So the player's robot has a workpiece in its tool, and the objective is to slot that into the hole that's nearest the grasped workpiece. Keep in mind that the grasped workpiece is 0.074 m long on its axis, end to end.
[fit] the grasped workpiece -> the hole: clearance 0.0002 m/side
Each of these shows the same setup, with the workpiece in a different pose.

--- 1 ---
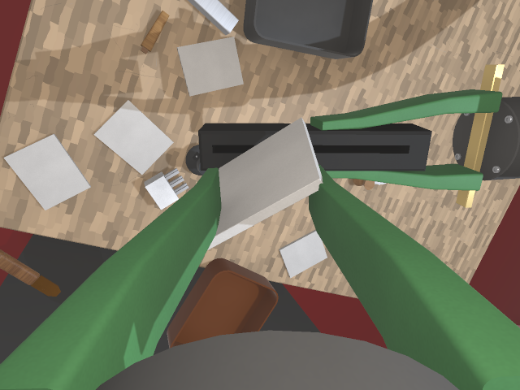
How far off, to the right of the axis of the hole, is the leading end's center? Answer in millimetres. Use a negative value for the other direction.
0.1
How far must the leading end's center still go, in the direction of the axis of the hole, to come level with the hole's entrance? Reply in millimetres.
Unclear when looking along the axis: about 0 to 23 mm. A look from the side would help.

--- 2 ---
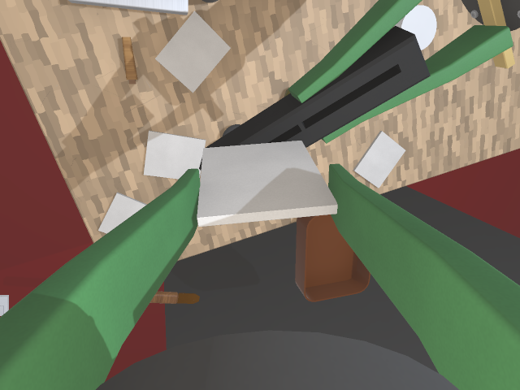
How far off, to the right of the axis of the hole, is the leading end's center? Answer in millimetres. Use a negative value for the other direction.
-3.1
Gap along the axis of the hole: 3.1 mm

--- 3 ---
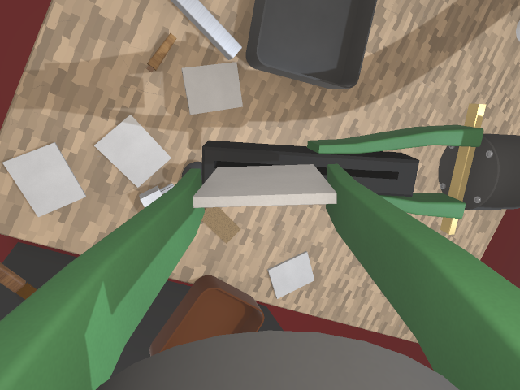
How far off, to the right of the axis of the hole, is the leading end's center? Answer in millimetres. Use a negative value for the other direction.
3.0
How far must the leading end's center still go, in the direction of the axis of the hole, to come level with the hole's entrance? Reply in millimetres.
Unclear when looking along the axis: about 8 to 32 mm. A look from the side would help.

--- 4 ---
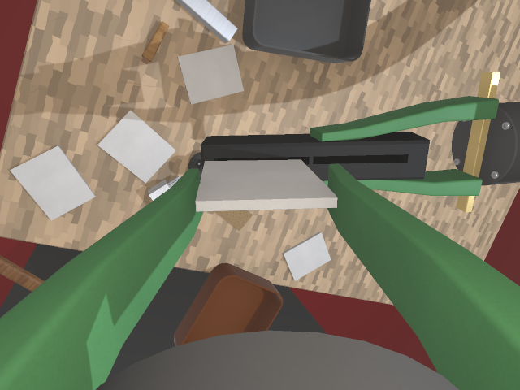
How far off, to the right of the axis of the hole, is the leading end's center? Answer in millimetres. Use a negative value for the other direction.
-5.1
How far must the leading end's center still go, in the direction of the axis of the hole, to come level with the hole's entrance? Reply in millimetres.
Unclear when looking along the axis: about 1 to 24 mm. A look from the side would help.

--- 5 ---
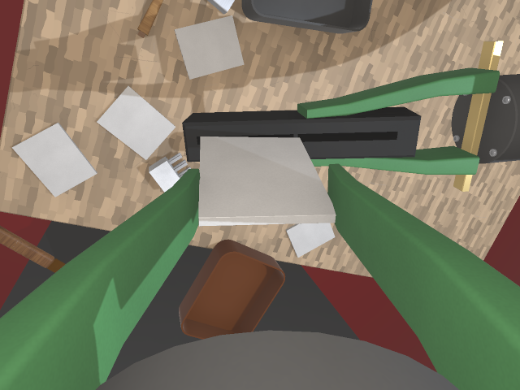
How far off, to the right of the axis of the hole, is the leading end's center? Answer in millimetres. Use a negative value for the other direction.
3.6
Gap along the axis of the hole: 6.8 mm
